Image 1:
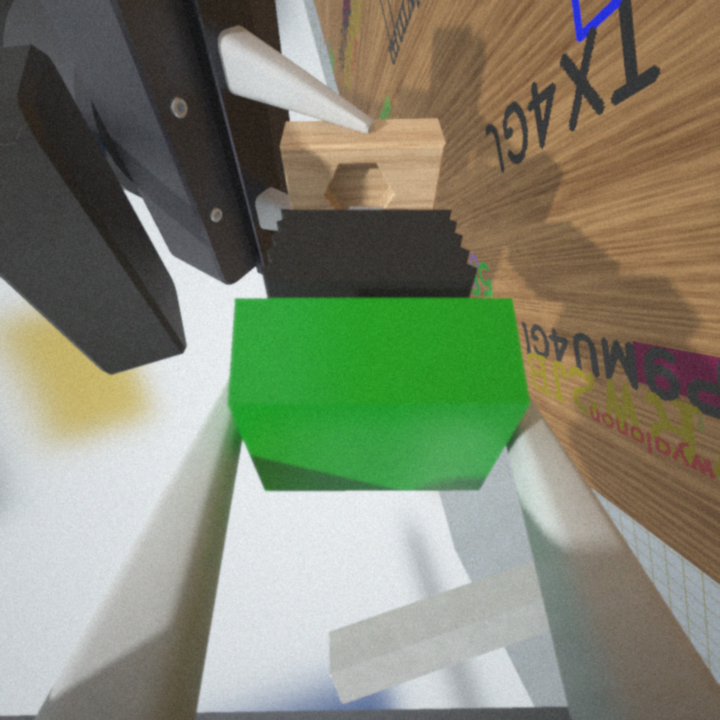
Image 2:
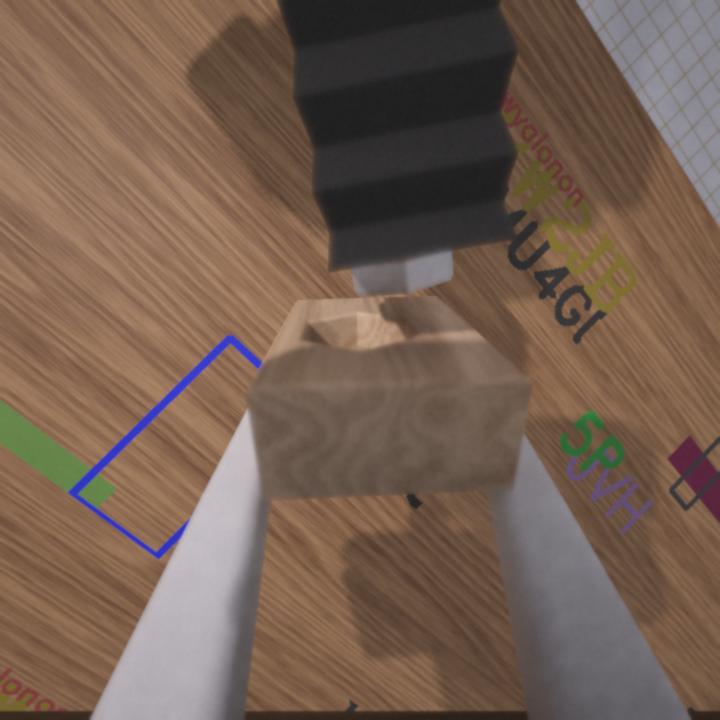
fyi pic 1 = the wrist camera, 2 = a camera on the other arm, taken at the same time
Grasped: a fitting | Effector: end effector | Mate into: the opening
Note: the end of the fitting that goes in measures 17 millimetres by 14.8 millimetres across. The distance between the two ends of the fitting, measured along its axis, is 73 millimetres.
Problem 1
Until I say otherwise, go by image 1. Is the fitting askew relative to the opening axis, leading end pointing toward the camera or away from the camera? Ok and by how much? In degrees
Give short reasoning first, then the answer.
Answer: If it were straight, the fitting would be seen about 35° from end-on
It's seen about 26° from end-on
Its rear end leans 35 - 26 = 9° toward the camera, so its leading end points away from the camera
Final answer: Away, 9°

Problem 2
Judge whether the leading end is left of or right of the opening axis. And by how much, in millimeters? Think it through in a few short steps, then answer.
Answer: Leading end at [365, 230], opening at [358, 195]
Gap along the axis ≈ 6.8 mm
Pushed straight in, it lands at [364, 216]
Its miss has a component of 5.3 px right
Scale that way ≈ 3.36 px/mm
Offset = 5.3 / 3.36 = 1.6 mm
Final answer: Right, 1.6 mm

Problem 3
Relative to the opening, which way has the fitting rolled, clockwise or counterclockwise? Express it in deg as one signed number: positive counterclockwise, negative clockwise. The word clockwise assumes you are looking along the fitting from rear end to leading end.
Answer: -1

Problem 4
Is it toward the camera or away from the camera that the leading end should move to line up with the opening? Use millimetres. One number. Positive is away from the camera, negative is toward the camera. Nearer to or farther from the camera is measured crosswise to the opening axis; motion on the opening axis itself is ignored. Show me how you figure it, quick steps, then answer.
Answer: Image 1: leading end at [365, 230], opening at [358, 195]
Image 2: leading end at [400, 283], opening at [358, 328]
Let g be the gap along the axis, d the offset away from image 1's camera, and s the offset to the right in image 1
s ≈ 1.6 mm
In image 1 it looks 9.5 mm out along the axis: 0.5 g + 0.87 d - 0.01 s = 9.5
In image 2 it looks 7.1 mm out along the axis: 0.95 g + 0.02 d + 0.3 s = 7.1
Solving: g = 6.8 mm, d = 7.0 mm
Final answer: -7.0
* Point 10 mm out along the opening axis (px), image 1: [359, 214]
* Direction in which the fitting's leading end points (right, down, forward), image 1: [-0.01, -0.72, 0.69]
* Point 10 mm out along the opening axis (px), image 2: [357, 265]
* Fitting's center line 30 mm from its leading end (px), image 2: [371, 53]
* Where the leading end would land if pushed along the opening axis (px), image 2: [399, 323]

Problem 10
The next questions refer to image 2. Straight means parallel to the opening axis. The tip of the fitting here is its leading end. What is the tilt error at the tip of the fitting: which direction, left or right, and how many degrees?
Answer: Right, 8°

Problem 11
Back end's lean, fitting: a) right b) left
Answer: b
